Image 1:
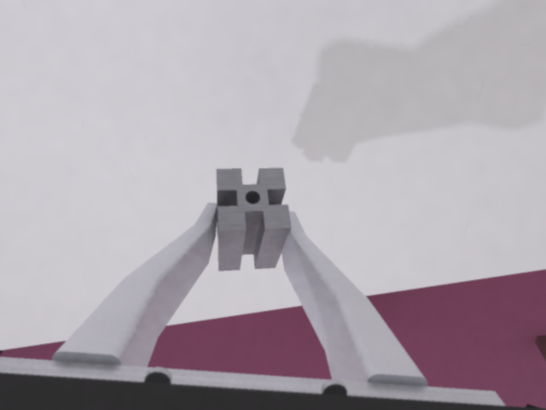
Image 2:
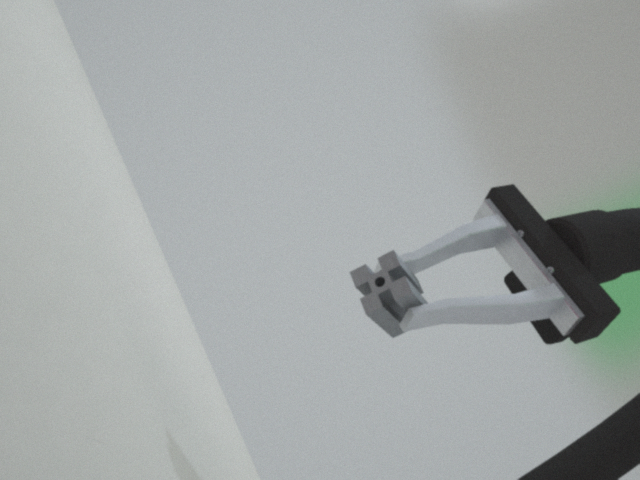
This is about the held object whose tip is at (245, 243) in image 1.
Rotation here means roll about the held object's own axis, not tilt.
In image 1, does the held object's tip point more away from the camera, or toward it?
away
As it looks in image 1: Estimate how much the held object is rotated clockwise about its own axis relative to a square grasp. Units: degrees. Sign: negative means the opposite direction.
-9
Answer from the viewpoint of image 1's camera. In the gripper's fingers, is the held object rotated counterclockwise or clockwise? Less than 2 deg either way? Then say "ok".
counterclockwise
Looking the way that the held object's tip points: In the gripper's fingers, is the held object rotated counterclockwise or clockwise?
counterclockwise
